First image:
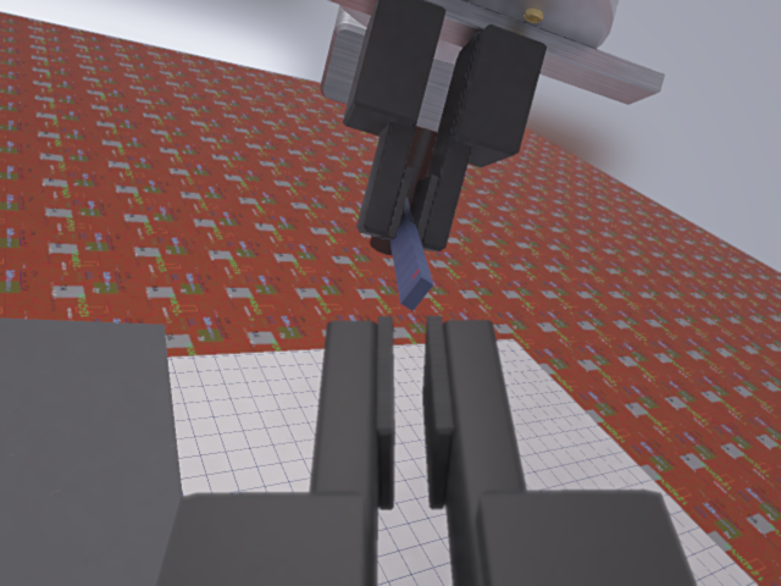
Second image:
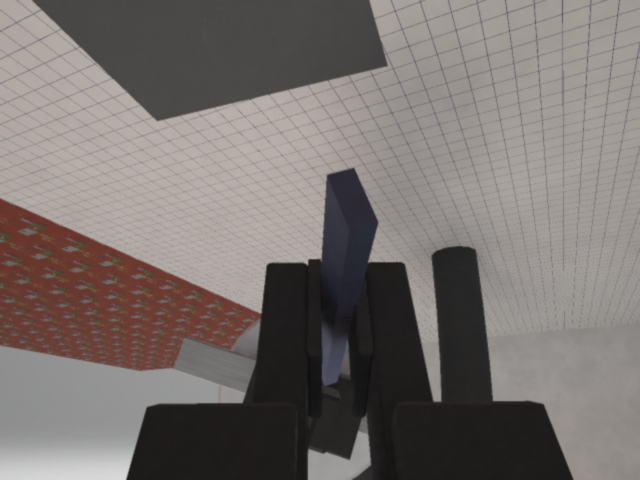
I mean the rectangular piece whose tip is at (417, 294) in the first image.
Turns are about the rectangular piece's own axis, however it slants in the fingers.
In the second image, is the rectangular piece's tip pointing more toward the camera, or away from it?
away

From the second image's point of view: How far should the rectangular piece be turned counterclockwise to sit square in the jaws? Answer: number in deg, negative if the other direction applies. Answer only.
-17.8
